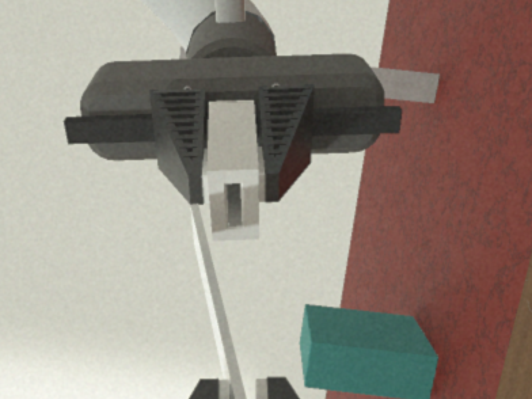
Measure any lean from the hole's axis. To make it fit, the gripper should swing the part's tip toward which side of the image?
Right

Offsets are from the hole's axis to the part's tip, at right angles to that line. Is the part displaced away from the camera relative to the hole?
Yes

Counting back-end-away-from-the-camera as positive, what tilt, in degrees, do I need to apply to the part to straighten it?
4 degrees

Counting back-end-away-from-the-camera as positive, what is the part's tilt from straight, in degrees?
-4 degrees

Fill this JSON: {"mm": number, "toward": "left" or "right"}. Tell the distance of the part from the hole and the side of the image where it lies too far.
{"mm": 12, "toward": "left"}

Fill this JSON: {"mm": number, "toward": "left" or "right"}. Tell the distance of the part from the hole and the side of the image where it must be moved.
{"mm": 12, "toward": "right"}
